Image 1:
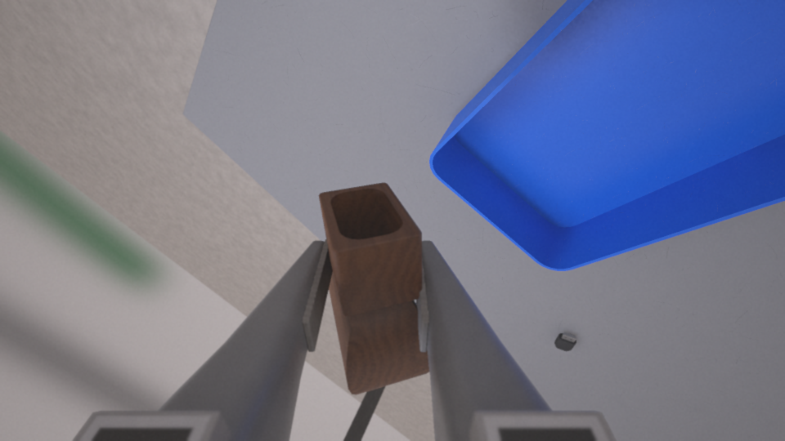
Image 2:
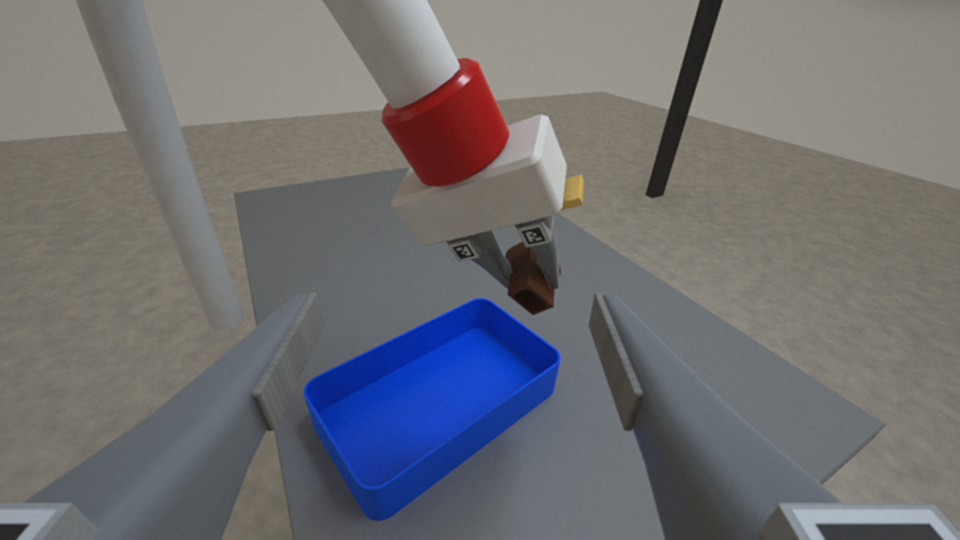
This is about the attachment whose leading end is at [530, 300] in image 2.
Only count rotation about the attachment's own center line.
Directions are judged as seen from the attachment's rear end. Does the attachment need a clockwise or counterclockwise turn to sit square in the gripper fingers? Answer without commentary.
counterclockwise

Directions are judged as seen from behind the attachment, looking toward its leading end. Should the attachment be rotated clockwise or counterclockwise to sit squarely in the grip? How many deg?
16° counterclockwise

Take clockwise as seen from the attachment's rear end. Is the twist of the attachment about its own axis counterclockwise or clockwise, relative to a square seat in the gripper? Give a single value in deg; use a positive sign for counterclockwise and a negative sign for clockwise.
-16
